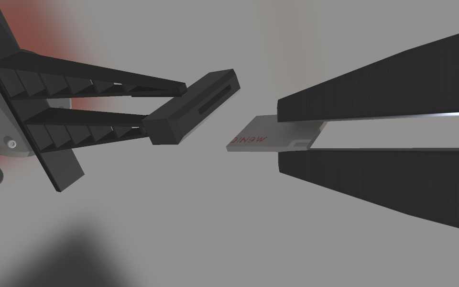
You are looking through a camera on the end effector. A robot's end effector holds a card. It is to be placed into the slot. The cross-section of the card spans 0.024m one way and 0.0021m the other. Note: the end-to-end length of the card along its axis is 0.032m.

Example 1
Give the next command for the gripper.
Shift the card 14 mm toward the top of the picture and 2 mm to the far side. Then slide it straight in.
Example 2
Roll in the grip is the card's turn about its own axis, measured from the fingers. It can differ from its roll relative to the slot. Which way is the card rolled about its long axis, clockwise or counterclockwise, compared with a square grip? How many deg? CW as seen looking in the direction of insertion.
30° counterclockwise
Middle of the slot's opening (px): x=215, y=98
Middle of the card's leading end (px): x=242, y=132
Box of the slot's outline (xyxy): [197, 84, 231, 115]
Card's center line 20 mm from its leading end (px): x=288, y=131
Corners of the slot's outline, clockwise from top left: x=197, y=109, x=229, y=84, x=231, y=89, x=200, y=115
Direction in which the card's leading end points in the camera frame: [-0.80, 0.01, 0.60]
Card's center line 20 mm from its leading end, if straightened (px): x=288, y=131
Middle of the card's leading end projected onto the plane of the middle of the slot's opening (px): x=215, y=133
